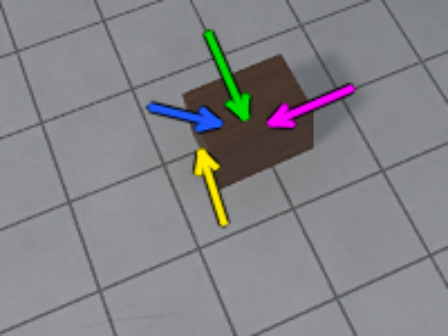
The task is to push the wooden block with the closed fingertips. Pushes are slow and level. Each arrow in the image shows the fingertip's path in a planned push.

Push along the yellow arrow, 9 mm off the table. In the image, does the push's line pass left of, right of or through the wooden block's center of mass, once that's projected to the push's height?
Left of it

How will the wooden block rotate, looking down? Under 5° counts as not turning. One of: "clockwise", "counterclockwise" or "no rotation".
clockwise
